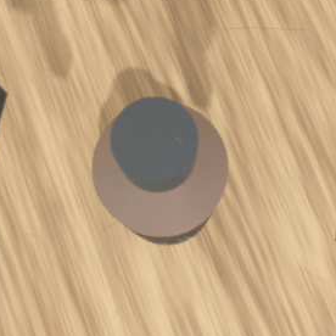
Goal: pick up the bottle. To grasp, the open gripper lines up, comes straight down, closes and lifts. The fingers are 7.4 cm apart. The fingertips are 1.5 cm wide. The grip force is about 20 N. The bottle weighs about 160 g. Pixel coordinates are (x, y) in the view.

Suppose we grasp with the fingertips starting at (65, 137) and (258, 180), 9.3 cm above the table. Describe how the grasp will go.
It's held firmly, and lifts cleanly.
